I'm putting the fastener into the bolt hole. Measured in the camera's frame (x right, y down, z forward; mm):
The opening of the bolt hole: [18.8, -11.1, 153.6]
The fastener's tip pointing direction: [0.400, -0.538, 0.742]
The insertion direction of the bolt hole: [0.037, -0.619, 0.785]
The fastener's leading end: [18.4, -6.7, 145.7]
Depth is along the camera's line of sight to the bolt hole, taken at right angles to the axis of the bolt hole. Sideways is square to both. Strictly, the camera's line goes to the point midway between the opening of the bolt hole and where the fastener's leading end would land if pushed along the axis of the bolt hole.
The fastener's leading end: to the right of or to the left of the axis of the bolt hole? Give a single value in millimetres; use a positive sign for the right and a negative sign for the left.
0.2
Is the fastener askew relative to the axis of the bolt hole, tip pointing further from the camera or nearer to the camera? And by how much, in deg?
5.9° further
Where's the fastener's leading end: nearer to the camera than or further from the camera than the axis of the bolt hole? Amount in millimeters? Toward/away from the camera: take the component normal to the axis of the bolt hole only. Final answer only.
1.4 mm nearer
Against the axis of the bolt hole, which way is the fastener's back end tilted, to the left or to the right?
Left
